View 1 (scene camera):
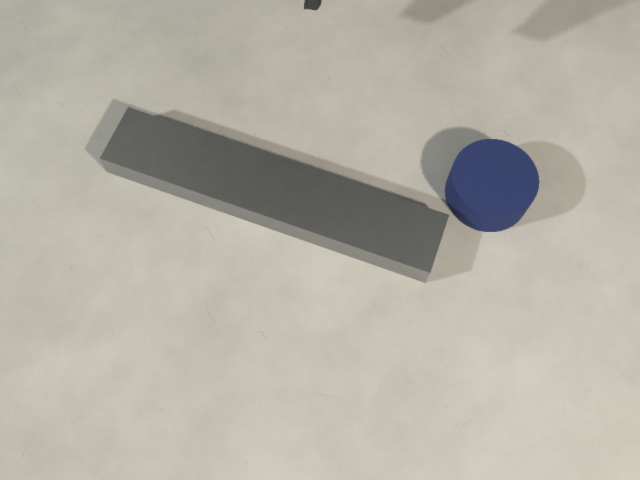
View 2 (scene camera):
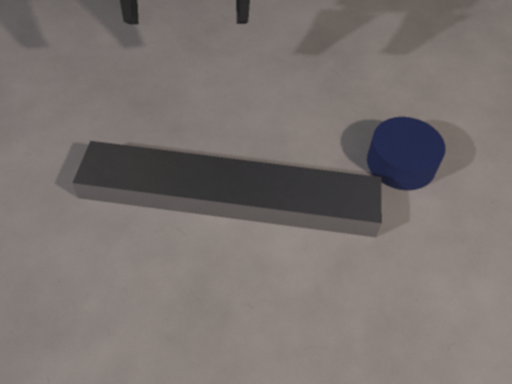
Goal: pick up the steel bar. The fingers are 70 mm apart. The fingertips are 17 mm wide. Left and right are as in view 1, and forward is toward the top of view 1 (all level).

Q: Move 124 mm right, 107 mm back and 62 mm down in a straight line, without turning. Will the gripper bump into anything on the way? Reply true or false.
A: false
